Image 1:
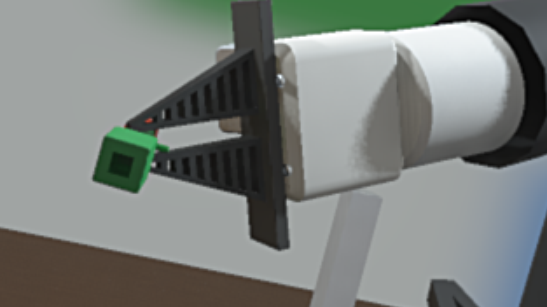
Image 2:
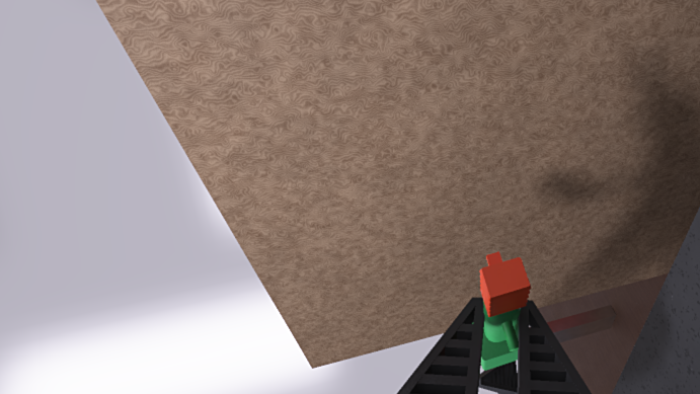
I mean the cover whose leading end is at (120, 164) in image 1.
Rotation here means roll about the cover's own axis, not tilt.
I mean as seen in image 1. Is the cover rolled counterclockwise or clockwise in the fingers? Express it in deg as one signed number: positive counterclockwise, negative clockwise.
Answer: -21
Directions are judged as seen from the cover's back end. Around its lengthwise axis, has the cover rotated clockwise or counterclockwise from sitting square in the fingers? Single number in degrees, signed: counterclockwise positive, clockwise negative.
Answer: 21
